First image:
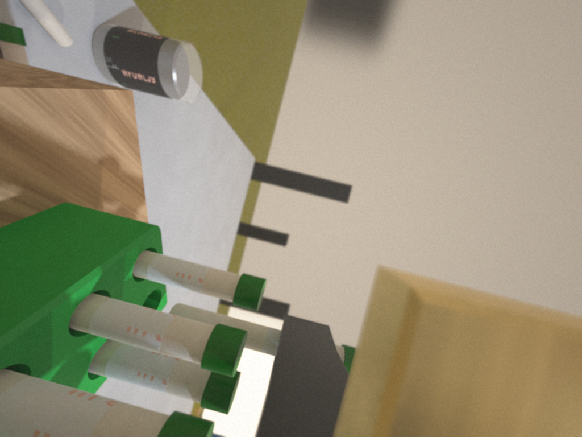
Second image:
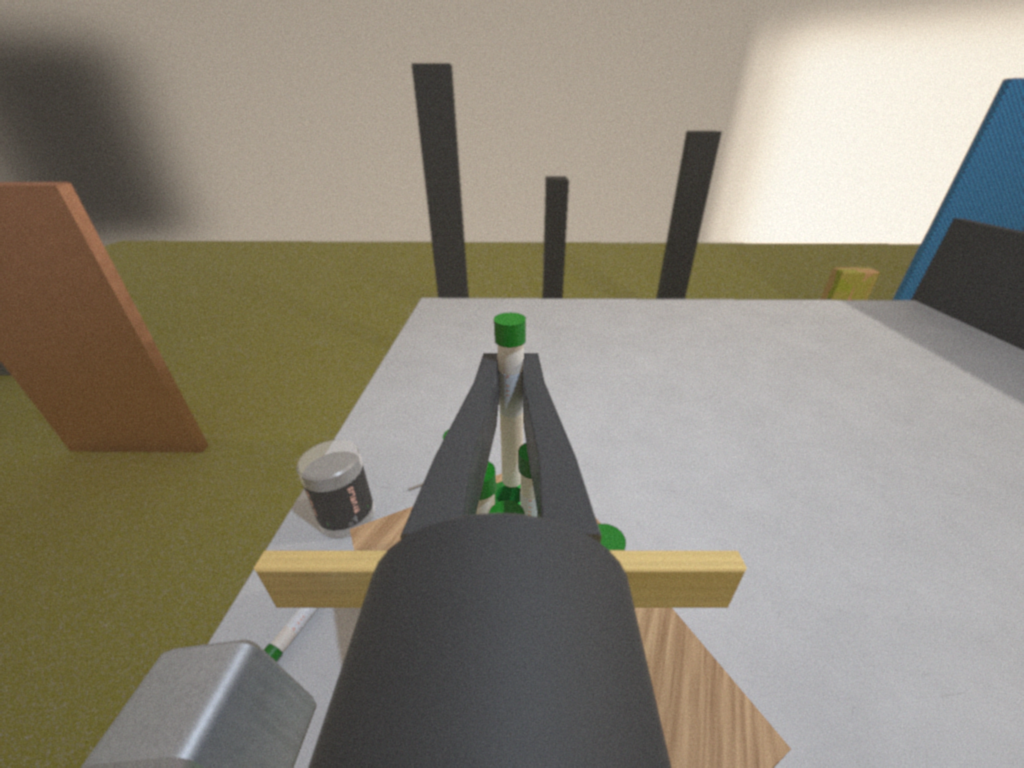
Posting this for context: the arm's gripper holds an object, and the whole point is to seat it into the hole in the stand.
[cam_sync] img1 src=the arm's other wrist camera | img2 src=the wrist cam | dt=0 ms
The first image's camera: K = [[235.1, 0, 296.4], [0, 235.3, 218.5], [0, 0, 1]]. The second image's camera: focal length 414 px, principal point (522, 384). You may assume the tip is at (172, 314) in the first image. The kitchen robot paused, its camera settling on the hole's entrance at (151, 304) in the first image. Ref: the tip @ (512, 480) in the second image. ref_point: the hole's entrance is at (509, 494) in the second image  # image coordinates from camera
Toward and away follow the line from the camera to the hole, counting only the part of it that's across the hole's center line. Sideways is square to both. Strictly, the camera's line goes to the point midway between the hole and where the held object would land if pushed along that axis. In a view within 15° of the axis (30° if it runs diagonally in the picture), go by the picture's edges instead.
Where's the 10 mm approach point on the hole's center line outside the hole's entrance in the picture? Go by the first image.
(170, 310)
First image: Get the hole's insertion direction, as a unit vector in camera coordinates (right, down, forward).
[-0.97, -0.24, 0.03]
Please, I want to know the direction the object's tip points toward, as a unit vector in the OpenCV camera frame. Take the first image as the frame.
[-0.97, -0.25, 0.03]
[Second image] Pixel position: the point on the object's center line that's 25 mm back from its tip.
(511, 446)
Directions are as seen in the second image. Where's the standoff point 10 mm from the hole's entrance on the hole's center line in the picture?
(509, 482)
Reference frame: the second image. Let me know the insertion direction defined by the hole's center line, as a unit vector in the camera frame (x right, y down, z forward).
[0.00, 0.85, 0.53]
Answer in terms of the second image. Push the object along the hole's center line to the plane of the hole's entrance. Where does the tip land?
(512, 494)
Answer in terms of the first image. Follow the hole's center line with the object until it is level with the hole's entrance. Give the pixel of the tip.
(150, 308)
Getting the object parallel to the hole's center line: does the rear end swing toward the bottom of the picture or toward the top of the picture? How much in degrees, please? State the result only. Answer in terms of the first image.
Up, 0.1°
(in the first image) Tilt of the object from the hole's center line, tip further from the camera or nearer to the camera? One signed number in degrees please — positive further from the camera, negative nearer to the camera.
0.1
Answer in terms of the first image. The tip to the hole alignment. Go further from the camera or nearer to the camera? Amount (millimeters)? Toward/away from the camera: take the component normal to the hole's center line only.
Nearer, 1.0 mm
